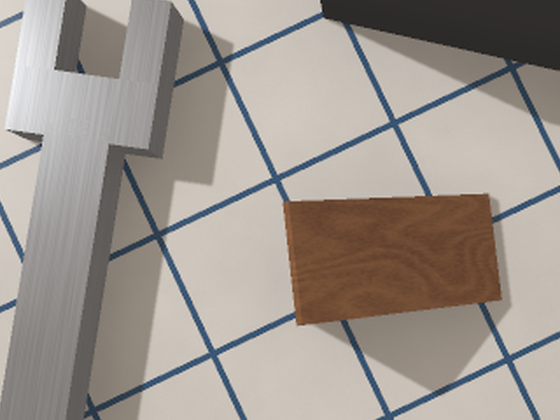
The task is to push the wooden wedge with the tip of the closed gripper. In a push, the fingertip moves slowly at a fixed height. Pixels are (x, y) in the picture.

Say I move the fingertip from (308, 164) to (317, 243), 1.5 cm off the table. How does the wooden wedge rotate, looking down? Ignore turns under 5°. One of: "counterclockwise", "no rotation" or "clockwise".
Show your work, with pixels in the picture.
In the picture, it goes mostly down.
The center of mass is at (371, 259).
The push's line passes left of the center of mass.
Pushing down, left of the center of mass, turns it counterclockwise.
Answer: counterclockwise
